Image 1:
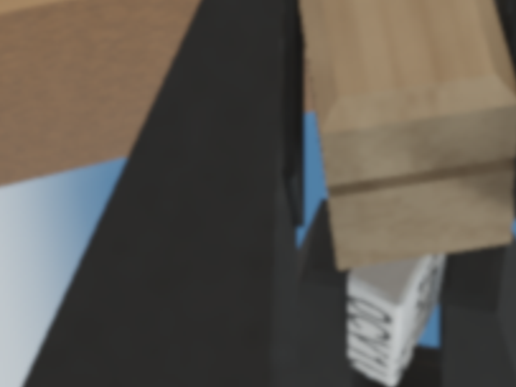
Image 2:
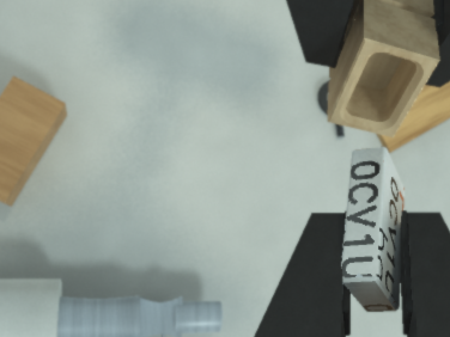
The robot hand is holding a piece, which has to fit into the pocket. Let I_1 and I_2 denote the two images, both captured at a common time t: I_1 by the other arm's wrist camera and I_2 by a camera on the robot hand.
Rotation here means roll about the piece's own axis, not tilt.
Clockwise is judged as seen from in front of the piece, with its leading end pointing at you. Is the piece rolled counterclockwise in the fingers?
No
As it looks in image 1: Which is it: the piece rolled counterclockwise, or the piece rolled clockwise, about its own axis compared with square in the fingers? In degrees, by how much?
17° clockwise
